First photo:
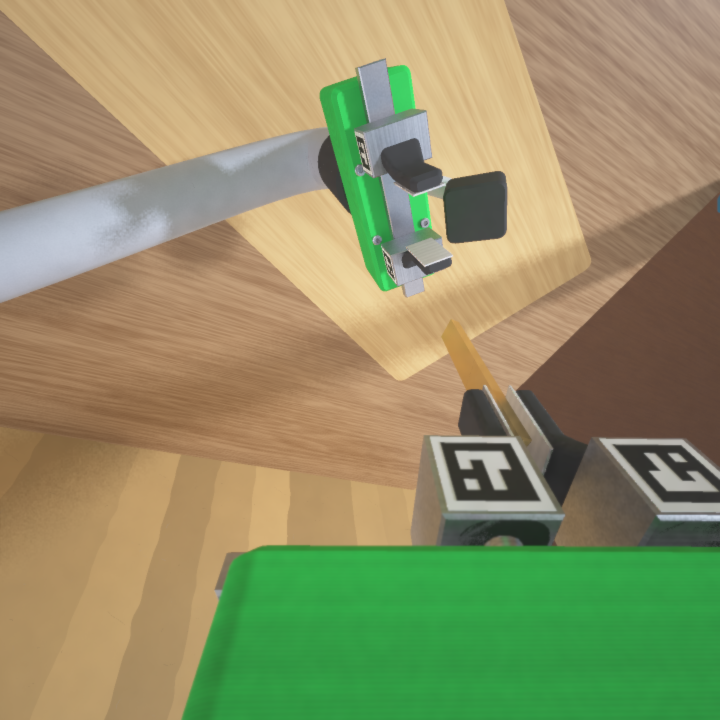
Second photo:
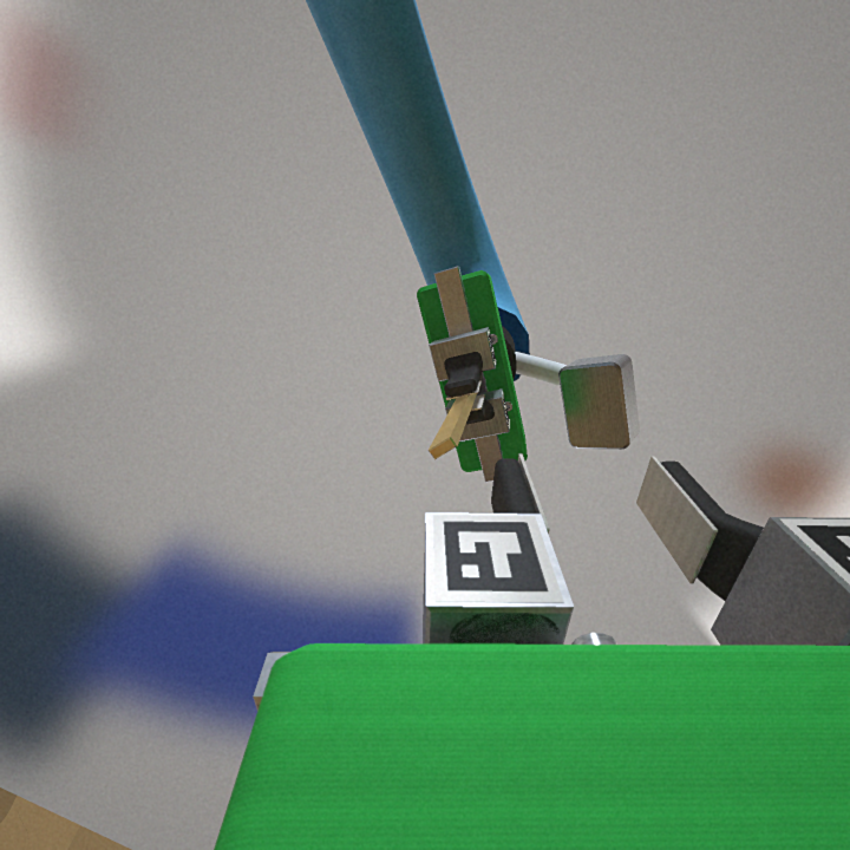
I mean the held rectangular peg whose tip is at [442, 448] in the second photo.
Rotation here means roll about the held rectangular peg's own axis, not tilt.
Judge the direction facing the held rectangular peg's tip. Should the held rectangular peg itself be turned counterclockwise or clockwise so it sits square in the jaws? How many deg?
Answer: 21° clockwise
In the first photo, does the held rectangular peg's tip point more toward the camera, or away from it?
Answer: Away
